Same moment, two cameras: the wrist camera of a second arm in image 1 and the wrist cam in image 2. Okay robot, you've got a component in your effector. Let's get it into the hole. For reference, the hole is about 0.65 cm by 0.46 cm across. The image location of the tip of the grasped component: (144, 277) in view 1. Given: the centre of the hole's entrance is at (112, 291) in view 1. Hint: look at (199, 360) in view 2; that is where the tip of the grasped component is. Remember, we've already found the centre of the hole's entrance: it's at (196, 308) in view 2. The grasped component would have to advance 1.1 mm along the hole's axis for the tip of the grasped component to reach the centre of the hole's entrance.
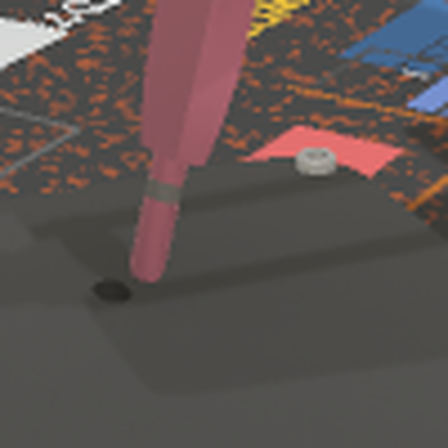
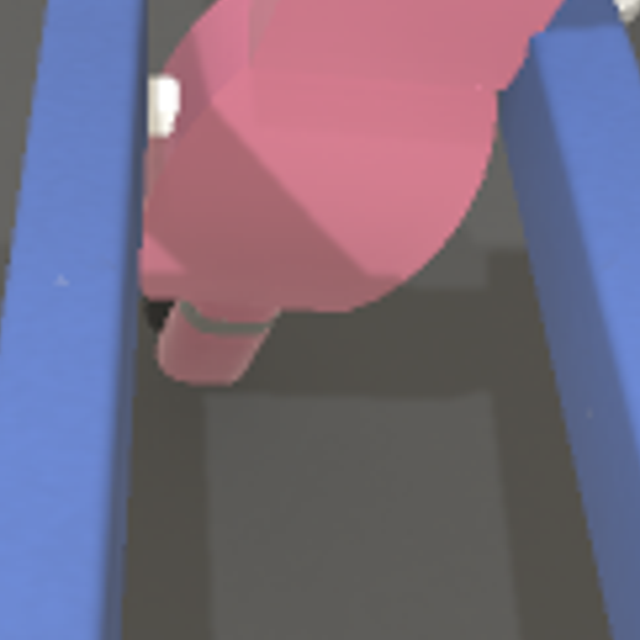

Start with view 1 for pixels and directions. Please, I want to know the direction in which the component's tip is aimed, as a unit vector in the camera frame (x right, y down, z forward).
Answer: [-0.19, 0.92, 0.34]
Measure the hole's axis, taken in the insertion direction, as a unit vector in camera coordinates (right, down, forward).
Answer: [0.02, 0.82, 0.57]
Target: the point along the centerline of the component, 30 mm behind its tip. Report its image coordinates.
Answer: (196, 44)
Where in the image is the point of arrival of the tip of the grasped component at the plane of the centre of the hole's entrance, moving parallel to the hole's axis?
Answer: (144, 285)
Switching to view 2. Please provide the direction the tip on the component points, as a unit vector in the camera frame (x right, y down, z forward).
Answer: [-0.17, 0.46, 0.87]
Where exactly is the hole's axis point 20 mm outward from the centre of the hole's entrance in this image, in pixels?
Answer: (195, 100)
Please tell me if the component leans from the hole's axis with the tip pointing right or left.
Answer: Left
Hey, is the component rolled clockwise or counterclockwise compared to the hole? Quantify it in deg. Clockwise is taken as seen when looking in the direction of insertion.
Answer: 0 deg
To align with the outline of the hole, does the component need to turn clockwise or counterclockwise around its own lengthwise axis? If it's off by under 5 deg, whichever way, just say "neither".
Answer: neither
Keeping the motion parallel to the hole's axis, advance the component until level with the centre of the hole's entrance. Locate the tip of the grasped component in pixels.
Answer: (199, 370)
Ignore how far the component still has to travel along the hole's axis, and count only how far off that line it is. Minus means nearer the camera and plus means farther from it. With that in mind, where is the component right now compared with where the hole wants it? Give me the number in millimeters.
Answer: -5 mm
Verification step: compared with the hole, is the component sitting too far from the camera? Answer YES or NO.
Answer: NO
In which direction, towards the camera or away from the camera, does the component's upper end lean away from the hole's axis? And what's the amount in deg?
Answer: Towards, 17 deg
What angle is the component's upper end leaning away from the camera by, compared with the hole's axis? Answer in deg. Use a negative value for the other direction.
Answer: -17
